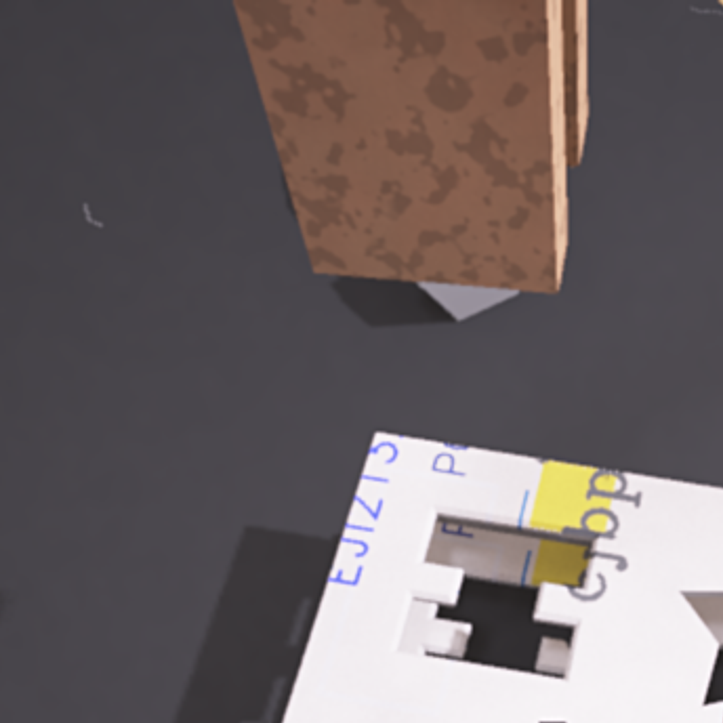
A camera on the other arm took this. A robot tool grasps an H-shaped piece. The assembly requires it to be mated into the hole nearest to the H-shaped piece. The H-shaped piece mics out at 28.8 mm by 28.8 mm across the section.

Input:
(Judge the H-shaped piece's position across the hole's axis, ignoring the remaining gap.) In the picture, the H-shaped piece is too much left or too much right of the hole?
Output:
Too much left
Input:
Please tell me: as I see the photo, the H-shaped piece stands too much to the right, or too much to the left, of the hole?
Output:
Too much to the left
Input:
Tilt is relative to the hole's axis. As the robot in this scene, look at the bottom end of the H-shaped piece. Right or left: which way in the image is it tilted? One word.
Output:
right
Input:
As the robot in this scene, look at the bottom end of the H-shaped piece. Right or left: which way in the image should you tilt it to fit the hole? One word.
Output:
left
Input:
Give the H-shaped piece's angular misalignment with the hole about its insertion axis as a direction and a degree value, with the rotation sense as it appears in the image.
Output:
anticlockwise 4 deg
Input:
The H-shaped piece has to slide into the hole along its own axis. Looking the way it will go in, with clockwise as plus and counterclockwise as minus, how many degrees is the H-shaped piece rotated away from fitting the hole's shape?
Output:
-4°
